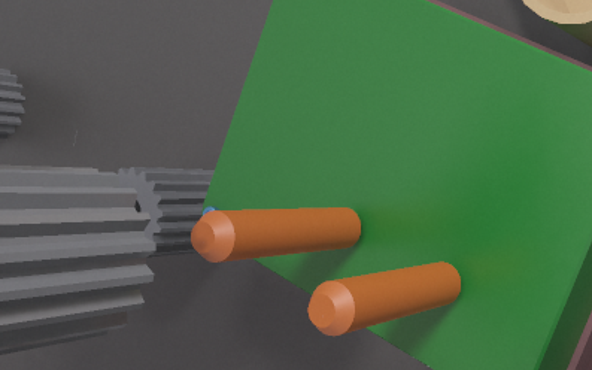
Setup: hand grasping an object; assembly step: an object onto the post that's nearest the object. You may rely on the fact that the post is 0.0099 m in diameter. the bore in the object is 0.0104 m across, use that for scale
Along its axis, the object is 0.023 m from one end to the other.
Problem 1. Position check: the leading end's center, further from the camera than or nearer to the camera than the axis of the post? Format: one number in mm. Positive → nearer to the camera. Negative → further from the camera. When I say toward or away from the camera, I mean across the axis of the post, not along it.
-5.5
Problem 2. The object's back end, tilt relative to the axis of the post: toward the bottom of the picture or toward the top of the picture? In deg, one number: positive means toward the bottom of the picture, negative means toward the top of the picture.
-0.1
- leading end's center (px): [93, 251]
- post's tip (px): [202, 237]
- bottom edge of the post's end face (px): [203, 253]
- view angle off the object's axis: 62.3°
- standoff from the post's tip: 12.1 mm
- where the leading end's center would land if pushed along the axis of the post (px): [180, 245]
